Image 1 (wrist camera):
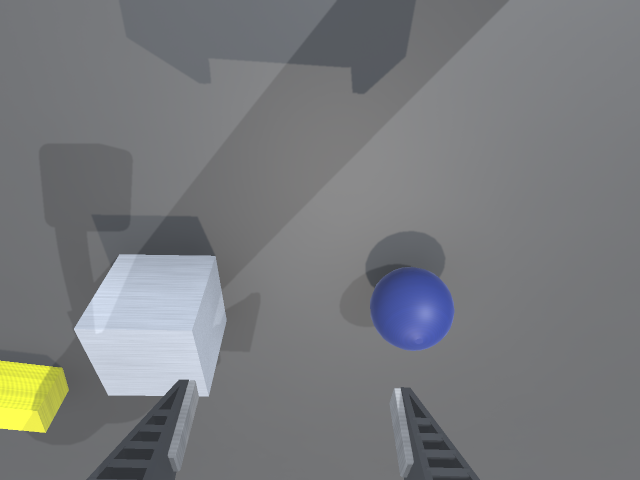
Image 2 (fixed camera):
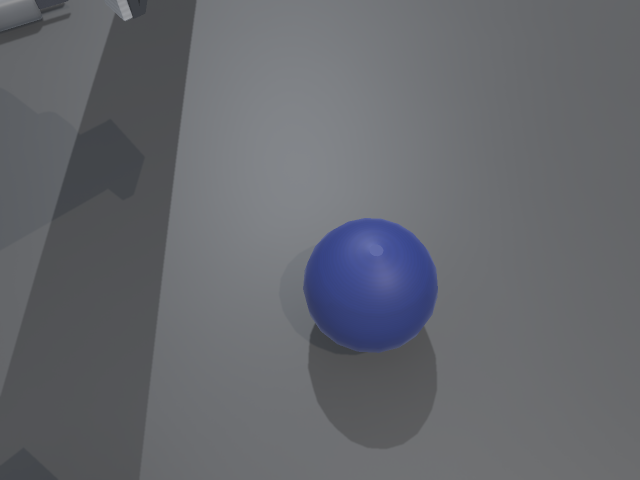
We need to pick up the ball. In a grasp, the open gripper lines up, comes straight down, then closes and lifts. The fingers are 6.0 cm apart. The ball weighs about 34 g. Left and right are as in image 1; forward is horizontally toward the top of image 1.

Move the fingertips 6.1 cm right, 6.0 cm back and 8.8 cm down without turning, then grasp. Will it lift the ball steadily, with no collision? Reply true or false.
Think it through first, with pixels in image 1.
Open fingertips: [360, 310] and [464, 315]
Their height above the table: 2.8 cm
Way in: clear.
The fingers overlap it by 2.0 cm from their tips.
Width at the pads: 4.6 cm
Once gripped, the pads press on it about 10° from head-on.
Weight: about 34 g
Center of mass: [411, 308], 0.1 cm horizontally from the middle of where it's gripped
The pads can hold that.
Answer: true

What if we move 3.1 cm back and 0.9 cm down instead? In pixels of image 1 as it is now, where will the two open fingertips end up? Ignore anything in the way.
[218, 415] and [379, 420]

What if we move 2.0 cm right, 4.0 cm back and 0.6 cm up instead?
[271, 468] and [438, 473]

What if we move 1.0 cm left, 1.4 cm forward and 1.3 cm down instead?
[168, 326] and [359, 334]
